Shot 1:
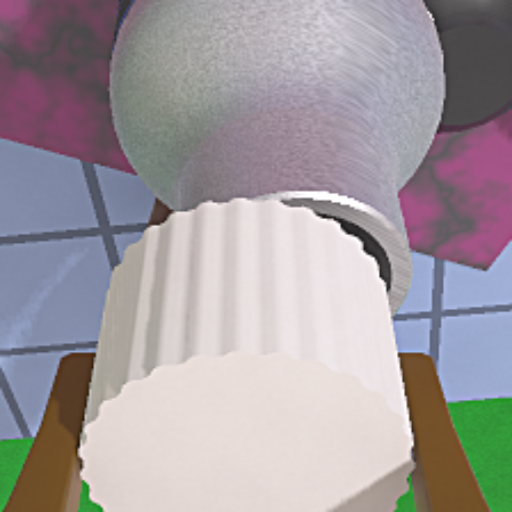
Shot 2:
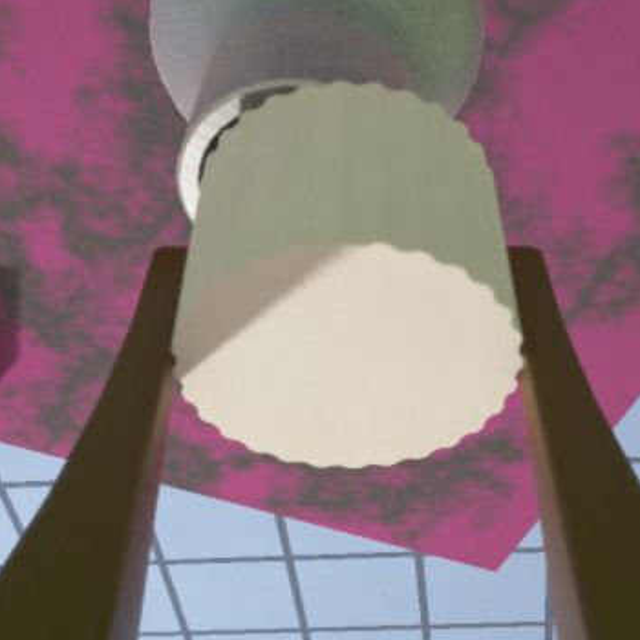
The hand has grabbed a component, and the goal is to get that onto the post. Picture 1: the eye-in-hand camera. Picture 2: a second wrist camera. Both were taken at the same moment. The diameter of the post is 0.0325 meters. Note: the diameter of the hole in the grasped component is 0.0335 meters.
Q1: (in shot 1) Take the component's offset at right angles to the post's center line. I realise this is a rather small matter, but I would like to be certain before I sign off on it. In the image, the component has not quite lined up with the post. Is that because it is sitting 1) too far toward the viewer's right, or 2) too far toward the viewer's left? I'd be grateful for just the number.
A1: 2
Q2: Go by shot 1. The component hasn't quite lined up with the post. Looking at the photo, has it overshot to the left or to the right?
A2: It has overshot to the left.
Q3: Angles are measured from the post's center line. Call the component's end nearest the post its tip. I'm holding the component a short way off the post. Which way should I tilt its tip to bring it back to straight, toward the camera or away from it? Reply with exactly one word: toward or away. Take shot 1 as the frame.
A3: toward
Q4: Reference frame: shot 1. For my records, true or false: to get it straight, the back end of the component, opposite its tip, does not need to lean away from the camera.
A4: False
